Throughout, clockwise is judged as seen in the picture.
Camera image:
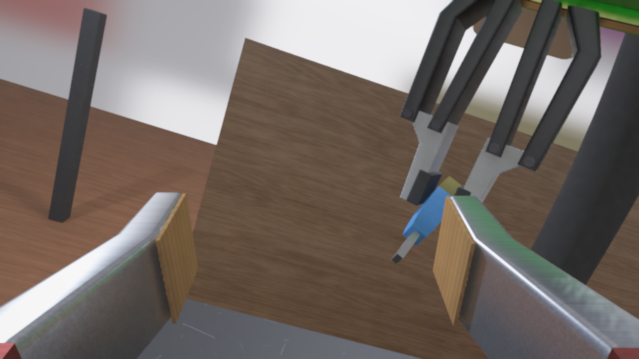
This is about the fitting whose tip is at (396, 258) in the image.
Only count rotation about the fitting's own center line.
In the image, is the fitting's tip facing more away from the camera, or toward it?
toward

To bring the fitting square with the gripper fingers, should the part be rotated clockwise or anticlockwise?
anticlockwise

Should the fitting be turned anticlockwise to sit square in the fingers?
yes
